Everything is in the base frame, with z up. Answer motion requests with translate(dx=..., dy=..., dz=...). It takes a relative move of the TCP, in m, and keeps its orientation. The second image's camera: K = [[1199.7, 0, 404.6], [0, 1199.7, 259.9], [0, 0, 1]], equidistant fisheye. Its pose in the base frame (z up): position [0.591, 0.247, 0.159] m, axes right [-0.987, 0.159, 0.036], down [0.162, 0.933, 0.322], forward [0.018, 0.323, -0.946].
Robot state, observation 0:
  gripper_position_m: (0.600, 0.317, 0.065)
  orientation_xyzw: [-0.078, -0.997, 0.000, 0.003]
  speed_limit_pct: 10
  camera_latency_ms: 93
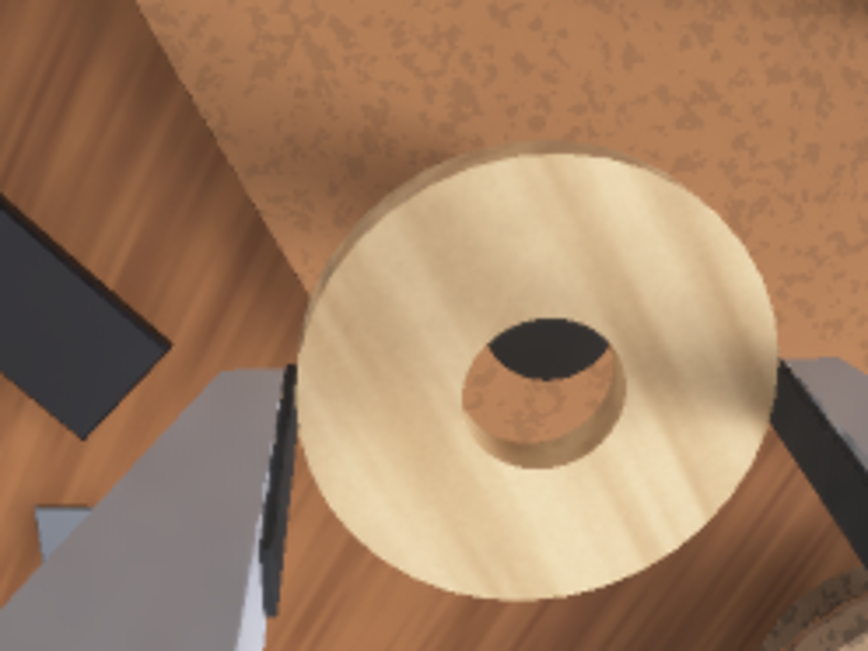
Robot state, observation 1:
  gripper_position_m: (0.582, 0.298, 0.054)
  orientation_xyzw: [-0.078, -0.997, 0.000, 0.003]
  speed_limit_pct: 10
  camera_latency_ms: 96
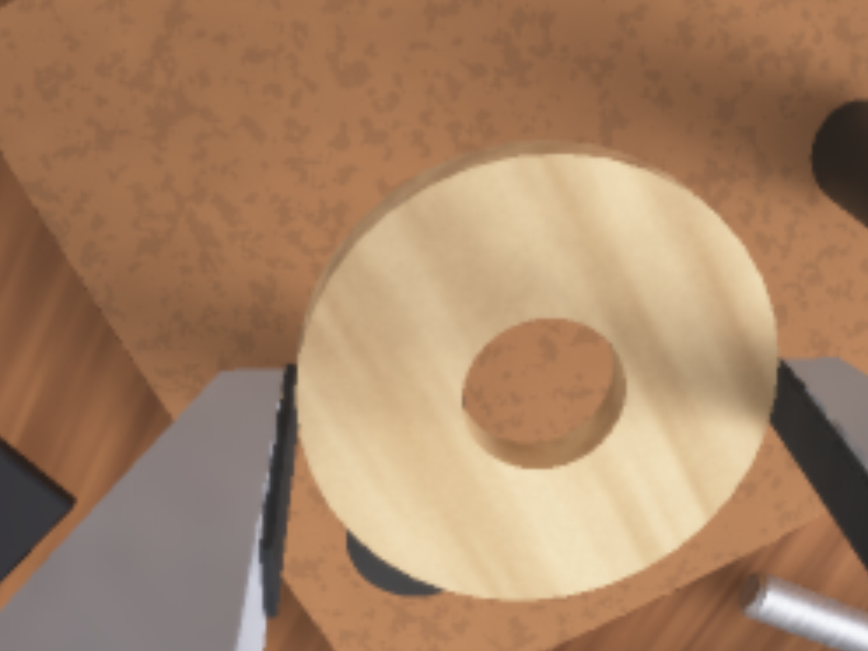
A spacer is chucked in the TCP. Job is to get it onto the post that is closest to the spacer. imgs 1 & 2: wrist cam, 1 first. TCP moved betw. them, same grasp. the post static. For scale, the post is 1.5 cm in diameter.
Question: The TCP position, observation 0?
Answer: (0.600, 0.317, 0.065)
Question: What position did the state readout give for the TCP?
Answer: (0.582, 0.298, 0.054)
